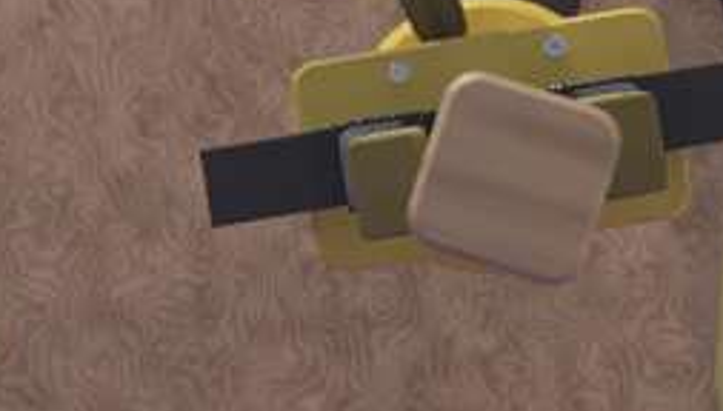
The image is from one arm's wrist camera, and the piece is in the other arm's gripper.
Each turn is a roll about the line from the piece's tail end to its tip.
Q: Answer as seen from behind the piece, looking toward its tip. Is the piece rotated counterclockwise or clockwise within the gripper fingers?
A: counterclockwise
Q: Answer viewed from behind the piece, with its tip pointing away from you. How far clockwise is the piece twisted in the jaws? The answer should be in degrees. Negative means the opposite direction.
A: -27
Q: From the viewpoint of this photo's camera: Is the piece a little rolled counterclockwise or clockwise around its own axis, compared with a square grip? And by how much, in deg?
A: 27 deg clockwise
